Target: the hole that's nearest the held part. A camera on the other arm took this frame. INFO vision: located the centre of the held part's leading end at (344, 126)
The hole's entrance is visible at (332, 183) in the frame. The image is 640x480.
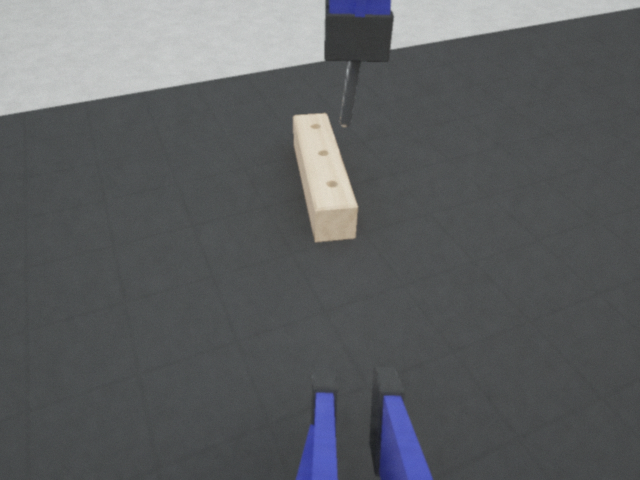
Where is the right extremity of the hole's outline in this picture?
(338, 184)

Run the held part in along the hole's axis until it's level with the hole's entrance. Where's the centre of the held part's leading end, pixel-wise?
(341, 184)

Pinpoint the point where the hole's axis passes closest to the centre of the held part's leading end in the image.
(334, 125)

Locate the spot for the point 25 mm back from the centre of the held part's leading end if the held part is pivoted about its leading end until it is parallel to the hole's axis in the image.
(347, 64)

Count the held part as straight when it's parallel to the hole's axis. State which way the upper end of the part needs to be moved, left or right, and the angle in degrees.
Left, 5 degrees

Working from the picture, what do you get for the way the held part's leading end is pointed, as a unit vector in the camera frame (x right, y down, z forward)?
[-0.10, 0.73, 0.67]

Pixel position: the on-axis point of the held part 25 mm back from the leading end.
(354, 64)

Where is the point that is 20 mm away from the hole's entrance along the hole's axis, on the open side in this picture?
(333, 143)
